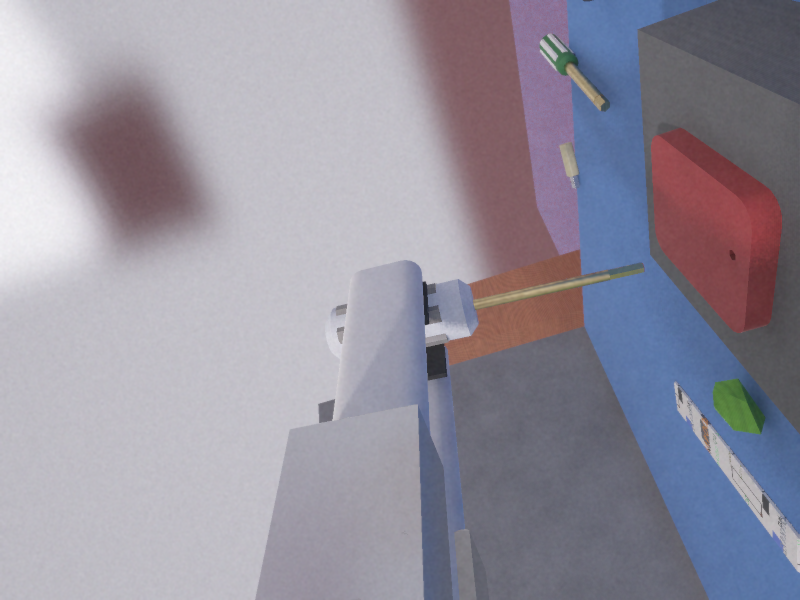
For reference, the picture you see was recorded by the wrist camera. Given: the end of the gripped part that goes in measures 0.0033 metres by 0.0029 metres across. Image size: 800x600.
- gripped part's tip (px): (643, 267)
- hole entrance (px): (732, 255)
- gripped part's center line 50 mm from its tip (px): (476, 304)
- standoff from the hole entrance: 27.5 mm
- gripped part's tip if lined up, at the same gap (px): (640, 282)
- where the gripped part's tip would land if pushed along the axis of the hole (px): (738, 238)
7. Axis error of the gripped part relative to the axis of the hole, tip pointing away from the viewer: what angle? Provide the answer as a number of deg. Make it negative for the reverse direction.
-2
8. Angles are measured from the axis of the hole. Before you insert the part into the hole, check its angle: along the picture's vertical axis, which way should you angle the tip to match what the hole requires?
Up
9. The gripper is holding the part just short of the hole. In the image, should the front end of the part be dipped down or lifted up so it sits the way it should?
up
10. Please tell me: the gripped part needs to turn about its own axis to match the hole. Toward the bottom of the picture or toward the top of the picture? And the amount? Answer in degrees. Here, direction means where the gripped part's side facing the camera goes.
Unclear from this view: probably between 28° up and 14° down. A closer look or another angle would help.
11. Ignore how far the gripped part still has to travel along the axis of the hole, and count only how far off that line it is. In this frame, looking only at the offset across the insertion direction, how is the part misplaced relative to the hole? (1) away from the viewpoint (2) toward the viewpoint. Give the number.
2
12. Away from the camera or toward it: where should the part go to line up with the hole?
Away from it
